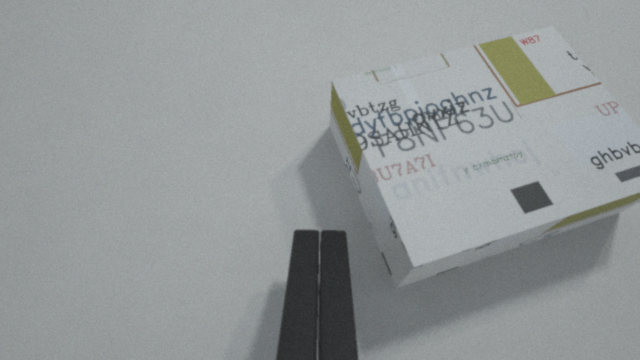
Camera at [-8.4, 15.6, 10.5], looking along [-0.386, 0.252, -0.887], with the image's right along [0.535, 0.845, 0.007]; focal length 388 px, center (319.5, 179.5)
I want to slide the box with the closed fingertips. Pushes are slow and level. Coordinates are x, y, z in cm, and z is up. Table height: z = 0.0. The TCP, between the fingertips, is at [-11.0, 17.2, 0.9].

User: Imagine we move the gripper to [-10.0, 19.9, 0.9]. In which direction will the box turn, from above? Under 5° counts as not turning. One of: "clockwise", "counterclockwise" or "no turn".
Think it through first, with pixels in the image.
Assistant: The push goes from [319, 247] to [425, 225].
In the image, it goes mostly right.
The center of mass is at [479, 148].
The push's line passes below the center of mass.
Pushing right, below the center of mass, turns it counterclockwise.
Answer: counterclockwise

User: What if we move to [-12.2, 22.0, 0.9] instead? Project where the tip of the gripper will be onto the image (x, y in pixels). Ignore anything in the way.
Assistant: [430, 131]
